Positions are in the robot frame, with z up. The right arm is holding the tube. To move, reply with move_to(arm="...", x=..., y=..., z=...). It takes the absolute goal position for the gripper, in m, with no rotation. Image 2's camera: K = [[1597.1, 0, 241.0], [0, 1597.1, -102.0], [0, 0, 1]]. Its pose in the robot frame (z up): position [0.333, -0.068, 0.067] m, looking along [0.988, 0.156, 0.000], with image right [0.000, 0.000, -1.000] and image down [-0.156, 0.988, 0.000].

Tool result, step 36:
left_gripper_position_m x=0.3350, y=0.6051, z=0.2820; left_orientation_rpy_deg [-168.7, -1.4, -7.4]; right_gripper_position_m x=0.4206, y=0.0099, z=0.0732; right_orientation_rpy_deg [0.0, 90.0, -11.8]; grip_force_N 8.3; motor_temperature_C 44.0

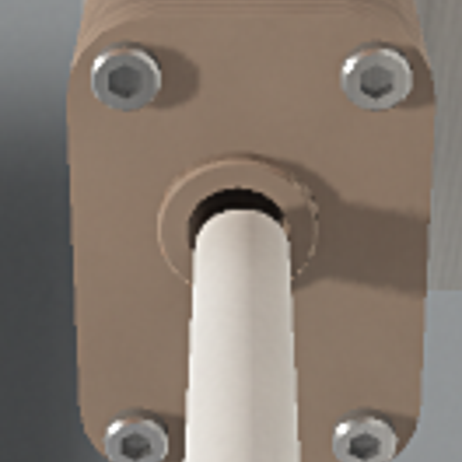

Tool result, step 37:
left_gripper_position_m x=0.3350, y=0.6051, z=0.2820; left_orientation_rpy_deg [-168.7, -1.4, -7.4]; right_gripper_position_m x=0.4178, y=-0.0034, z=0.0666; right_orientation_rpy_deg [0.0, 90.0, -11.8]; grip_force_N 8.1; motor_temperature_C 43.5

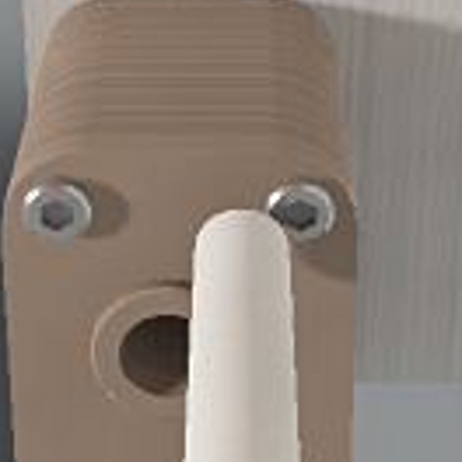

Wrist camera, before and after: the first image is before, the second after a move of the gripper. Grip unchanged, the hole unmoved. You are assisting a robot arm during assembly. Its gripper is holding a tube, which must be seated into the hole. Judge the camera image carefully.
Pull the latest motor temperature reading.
43.5 C
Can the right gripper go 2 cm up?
move_to(arm="right", x=0.4178, y=-0.0034, z=0.0866)
